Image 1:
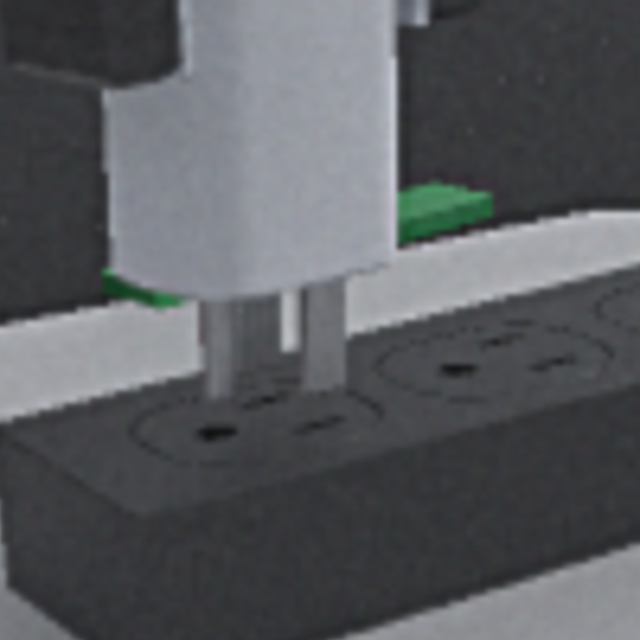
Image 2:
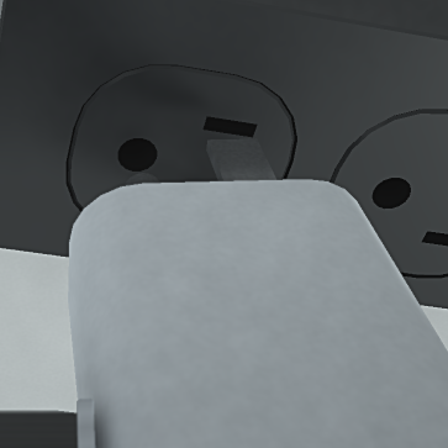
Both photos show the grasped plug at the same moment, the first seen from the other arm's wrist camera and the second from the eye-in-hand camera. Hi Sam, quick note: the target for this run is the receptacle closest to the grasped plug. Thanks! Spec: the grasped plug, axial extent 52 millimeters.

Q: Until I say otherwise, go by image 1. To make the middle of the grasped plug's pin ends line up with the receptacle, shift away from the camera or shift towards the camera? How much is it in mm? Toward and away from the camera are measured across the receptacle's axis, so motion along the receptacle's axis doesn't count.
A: 0.4 mm away

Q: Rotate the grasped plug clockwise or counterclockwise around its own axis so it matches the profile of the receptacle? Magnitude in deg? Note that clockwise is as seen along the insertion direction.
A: 9° clockwise

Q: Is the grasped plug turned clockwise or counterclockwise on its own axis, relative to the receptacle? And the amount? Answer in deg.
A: 9° counterclockwise

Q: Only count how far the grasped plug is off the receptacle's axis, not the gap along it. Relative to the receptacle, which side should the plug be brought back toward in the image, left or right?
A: Left

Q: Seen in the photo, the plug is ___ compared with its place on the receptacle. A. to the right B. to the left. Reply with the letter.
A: A

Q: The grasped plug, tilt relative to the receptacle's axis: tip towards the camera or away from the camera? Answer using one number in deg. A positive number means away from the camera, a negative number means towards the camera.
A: -1
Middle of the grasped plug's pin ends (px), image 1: (259, 388)
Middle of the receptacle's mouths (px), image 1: (256, 421)
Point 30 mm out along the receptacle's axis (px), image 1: (235, 186)
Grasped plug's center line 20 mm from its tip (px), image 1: (254, 230)
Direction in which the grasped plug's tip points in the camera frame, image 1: [0.00, 0.93, 0.37]
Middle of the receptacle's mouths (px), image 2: (180, 161)
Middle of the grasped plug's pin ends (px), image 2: (186, 184)
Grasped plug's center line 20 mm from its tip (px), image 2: (220, 290)
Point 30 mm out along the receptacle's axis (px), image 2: (215, 318)
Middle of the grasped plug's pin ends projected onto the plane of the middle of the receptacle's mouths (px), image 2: (181, 166)
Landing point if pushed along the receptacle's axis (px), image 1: (262, 422)

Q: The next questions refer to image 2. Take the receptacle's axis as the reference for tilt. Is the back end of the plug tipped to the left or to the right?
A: right
